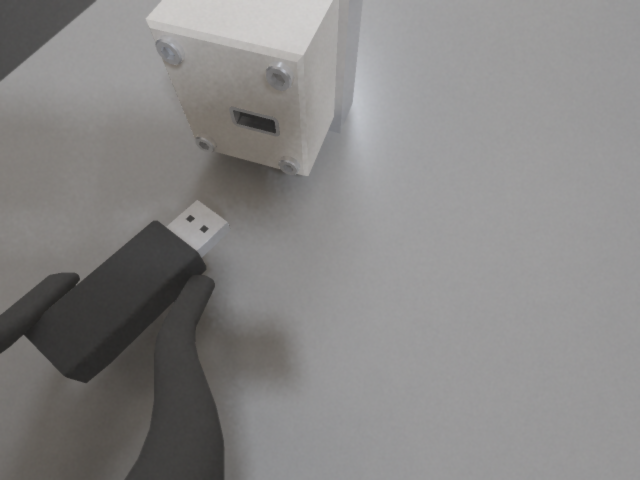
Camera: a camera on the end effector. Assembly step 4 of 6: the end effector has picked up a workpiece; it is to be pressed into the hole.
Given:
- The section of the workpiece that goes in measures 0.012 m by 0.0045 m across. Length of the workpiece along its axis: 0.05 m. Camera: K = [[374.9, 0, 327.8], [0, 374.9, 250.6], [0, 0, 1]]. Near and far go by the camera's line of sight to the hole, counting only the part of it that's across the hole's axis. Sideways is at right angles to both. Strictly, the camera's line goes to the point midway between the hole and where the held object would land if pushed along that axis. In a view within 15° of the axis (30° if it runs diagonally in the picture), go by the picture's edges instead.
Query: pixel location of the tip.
(214, 214)
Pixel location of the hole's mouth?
(254, 121)
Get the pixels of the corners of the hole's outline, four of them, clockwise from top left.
(232, 109), (274, 120), (276, 133), (236, 123)
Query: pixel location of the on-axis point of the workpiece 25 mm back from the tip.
(143, 278)
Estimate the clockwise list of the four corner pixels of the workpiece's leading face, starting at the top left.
(197, 199), (228, 221), (231, 230), (201, 208)
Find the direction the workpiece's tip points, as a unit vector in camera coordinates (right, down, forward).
[0.60, -0.69, 0.39]
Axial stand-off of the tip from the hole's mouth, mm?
26.6 mm
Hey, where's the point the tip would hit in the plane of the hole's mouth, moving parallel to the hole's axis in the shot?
(251, 145)
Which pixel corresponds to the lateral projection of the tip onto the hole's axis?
(214, 194)
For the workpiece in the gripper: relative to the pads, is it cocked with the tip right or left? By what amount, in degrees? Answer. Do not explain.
36° right
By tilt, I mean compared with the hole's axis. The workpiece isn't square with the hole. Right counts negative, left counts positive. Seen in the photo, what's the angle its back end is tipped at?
18°
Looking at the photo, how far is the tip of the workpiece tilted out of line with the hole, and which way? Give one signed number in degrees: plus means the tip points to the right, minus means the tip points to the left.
18°
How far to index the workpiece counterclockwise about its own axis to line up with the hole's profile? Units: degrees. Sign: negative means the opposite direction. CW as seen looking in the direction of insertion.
0
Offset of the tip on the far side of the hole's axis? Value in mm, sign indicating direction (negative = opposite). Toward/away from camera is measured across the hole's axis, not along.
+10.9
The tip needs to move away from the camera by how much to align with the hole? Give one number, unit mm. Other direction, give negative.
-10.9
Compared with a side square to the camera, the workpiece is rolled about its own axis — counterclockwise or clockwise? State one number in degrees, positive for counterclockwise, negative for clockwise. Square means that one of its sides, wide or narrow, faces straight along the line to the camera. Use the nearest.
+33
